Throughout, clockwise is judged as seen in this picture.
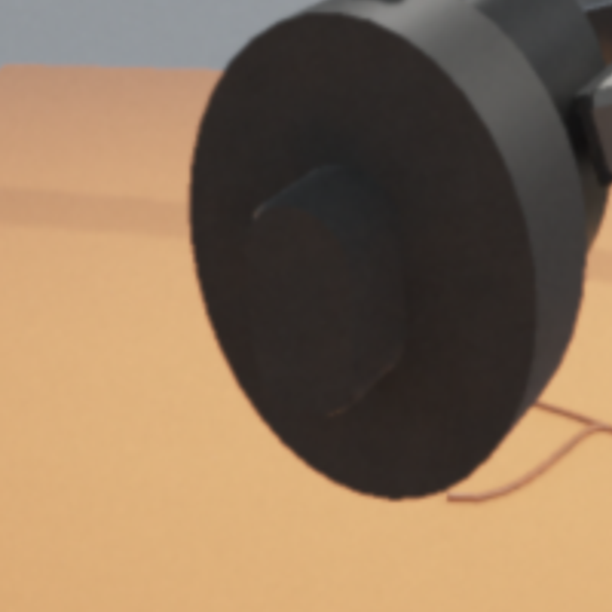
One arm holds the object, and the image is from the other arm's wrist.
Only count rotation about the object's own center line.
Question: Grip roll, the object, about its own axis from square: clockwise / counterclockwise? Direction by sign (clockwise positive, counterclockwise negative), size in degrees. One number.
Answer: 18
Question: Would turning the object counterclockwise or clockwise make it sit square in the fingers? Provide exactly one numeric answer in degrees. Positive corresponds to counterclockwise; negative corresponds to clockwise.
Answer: 18
